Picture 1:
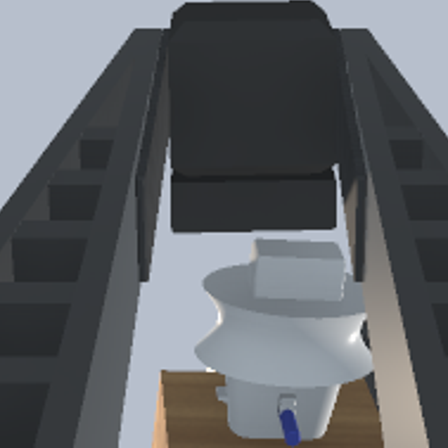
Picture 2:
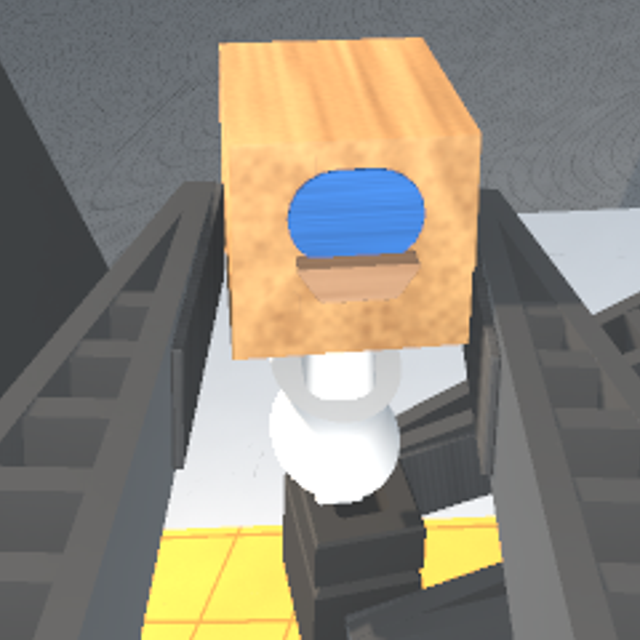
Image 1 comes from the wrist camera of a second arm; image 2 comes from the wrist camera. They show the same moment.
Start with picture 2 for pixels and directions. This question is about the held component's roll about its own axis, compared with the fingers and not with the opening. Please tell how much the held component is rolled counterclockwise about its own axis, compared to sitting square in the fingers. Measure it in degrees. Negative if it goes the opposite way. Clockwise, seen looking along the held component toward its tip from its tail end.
7.9

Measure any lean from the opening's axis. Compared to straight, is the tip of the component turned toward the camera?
Yes

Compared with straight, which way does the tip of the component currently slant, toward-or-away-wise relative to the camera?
Toward the camera

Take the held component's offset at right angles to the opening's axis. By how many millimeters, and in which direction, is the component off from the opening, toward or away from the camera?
7.2 mm toward the camera

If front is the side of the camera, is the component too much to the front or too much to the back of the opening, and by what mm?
Too much to the front, 7.2 mm.

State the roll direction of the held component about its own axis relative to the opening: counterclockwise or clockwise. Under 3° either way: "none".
clockwise

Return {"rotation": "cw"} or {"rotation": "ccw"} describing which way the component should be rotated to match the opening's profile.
{"rotation": "ccw"}

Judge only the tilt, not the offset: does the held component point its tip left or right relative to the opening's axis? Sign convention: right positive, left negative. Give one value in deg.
0.9

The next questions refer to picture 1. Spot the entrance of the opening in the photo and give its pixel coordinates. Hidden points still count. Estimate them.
x=251, y=209

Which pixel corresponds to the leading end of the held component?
x=299, y=249

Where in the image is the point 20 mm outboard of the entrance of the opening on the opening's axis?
x=252, y=354

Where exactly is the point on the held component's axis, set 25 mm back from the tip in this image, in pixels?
x=276, y=423

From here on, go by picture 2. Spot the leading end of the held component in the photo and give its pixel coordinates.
x=333, y=470

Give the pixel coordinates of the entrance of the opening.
x=351, y=473

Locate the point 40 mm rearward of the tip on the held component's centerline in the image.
x=337, y=150

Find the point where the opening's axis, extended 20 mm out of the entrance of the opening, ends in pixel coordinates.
x=356, y=343

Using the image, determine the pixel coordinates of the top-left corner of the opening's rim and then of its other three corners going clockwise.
x=314, y=439, x=364, y=431, x=391, y=510, x=337, y=519

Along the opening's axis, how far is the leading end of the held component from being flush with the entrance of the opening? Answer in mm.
7.5 mm

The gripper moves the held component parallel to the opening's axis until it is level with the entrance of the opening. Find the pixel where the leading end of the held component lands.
x=332, y=518

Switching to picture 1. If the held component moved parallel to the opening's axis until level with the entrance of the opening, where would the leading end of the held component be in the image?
x=299, y=195
